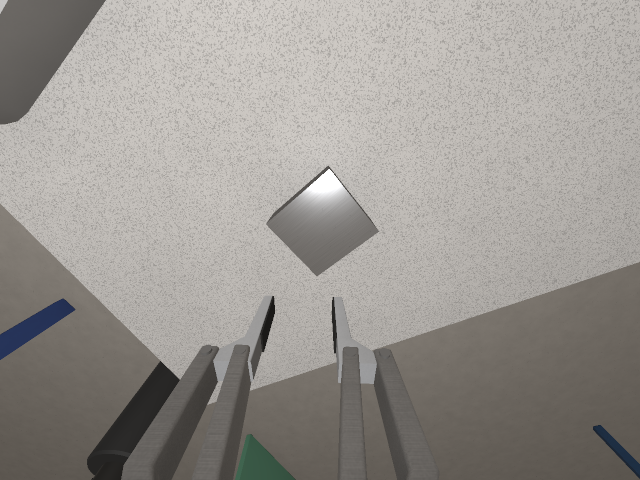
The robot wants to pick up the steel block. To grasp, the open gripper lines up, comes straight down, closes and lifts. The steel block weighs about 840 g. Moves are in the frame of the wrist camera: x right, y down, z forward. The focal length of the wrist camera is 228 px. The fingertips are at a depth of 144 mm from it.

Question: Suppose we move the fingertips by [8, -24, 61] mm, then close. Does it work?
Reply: No.
